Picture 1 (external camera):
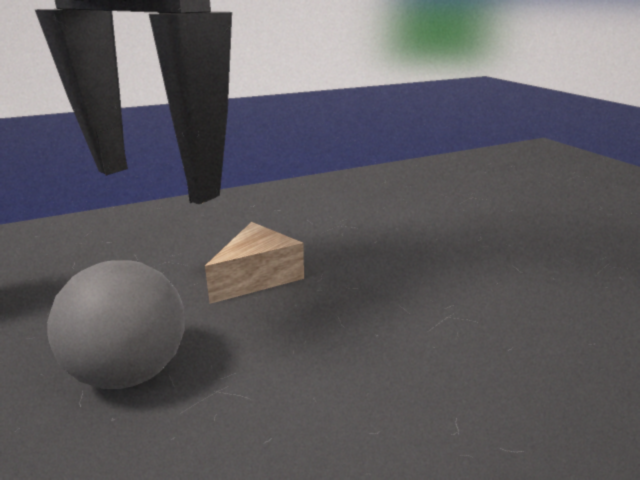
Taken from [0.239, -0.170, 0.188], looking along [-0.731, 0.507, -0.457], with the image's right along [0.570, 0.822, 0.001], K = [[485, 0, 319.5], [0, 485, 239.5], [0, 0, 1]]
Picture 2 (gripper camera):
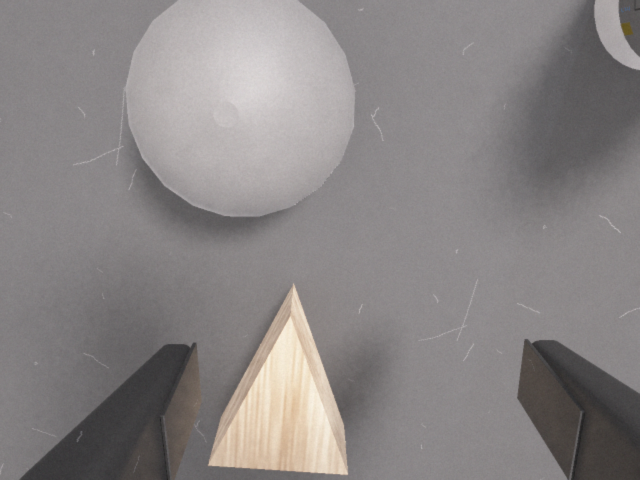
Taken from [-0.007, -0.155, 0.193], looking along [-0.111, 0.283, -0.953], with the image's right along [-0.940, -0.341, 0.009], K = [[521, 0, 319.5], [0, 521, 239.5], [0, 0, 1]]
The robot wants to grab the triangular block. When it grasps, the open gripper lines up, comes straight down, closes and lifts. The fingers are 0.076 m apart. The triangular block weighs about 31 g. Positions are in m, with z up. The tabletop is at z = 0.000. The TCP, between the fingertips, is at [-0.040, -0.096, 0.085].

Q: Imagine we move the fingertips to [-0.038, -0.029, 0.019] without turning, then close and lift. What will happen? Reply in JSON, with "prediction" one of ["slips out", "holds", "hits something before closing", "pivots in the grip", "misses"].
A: {"prediction": "holds"}

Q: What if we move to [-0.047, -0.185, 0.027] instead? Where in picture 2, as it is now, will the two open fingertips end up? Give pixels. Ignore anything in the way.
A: [346, 24] and [604, 22]

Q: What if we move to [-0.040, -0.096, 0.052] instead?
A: [222, 311] and [478, 309]

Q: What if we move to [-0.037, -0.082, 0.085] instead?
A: [173, 414] and [485, 410]

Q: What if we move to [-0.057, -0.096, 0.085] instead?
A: [268, 393] and [584, 389]

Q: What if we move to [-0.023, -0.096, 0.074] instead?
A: [144, 329] and [445, 326]

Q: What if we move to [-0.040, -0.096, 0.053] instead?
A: [222, 313] and [480, 310]

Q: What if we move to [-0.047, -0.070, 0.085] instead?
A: [198, 463] and [499, 460]
